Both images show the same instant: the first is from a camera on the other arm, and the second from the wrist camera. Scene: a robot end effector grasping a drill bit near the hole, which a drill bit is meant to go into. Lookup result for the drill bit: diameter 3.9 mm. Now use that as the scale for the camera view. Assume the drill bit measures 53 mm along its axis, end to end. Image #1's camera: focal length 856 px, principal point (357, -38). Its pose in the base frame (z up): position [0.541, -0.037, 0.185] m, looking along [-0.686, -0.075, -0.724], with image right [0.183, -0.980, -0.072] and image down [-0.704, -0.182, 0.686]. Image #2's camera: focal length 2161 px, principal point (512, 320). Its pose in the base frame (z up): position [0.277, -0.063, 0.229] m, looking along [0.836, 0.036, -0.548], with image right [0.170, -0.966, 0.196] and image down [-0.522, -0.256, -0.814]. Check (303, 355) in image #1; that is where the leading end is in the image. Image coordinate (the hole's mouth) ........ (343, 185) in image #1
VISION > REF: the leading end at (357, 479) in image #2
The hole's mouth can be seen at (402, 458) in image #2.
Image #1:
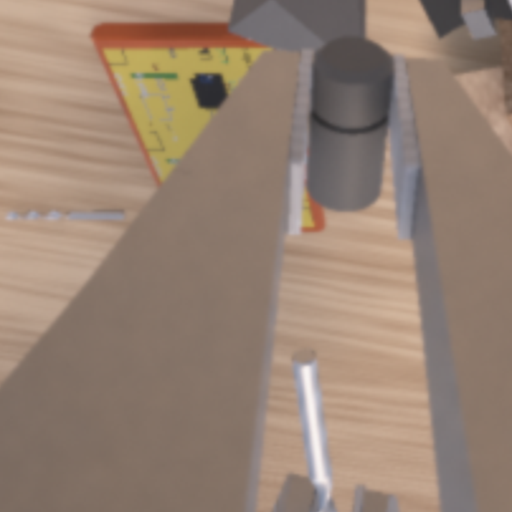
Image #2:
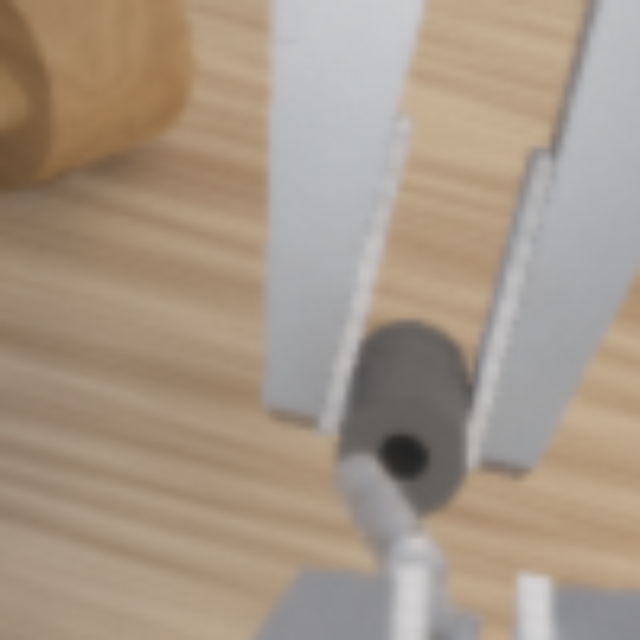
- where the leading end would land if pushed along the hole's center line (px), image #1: (311, 222)
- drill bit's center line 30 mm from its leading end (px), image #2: (432, 597)

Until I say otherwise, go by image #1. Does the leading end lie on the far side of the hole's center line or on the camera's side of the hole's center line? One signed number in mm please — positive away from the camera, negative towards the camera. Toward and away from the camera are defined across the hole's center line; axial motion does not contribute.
-8

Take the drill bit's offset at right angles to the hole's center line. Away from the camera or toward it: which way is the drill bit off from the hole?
toward
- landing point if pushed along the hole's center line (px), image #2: (373, 360)
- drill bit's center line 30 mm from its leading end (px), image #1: (323, 499)

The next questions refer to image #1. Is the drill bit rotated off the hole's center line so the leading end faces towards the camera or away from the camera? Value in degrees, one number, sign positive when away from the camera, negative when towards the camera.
10

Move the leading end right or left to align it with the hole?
right
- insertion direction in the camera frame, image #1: [0.07, -0.89, -0.45]
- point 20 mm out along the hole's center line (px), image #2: (395, 548)

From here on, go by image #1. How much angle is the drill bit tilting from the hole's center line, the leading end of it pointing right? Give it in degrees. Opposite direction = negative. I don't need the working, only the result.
-9
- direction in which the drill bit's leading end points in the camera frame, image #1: [-0.09, -0.95, -0.29]
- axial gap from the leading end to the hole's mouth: 28 mm

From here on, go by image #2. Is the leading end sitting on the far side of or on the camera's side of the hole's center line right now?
camera's side

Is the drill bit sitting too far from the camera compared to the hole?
No
